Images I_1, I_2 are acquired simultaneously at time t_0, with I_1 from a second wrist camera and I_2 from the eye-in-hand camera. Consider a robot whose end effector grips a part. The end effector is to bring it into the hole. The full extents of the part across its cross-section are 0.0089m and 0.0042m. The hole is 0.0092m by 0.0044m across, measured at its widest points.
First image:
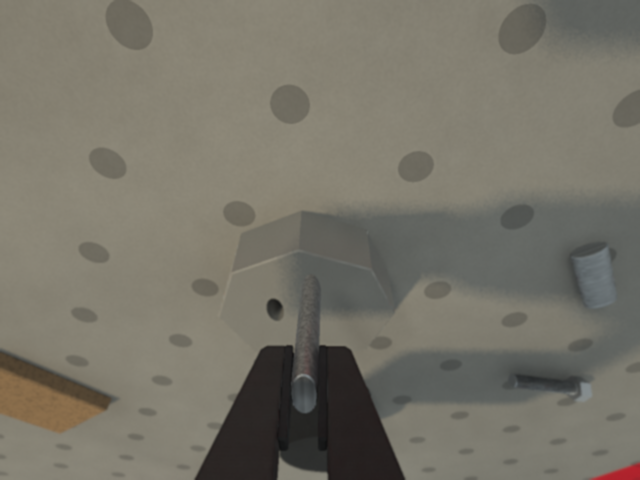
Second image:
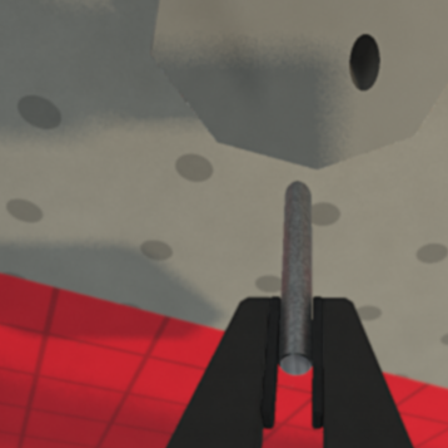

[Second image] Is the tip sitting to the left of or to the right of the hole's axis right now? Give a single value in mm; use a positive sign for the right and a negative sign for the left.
-10.5
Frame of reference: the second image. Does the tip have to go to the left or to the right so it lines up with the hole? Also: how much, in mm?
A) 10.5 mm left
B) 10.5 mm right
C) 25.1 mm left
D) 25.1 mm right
B
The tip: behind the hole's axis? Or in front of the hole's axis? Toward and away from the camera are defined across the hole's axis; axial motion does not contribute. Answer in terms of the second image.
behind
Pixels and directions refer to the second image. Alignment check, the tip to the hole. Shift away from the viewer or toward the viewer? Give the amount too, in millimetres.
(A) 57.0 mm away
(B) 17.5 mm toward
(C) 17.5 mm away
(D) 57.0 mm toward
B
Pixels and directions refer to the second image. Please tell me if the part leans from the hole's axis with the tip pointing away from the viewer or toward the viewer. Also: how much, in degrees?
toward, 10°
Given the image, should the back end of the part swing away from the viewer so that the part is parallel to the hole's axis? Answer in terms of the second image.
no
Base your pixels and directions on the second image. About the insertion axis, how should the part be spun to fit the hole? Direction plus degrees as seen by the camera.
CCW 3°
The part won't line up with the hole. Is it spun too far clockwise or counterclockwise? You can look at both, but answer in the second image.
It's spun 3° too far clockwise.
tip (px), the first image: (311, 291)
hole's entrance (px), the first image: (275, 310)
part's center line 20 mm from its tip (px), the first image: (305, 369)
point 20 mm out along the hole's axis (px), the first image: (266, 384)
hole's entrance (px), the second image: (364, 63)
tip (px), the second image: (298, 197)
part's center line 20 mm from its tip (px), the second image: (296, 326)
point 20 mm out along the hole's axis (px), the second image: (377, 152)
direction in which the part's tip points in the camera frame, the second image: [-0.01, -0.78, 0.62]
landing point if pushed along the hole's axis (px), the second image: (300, 158)
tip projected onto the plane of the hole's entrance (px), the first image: (312, 260)
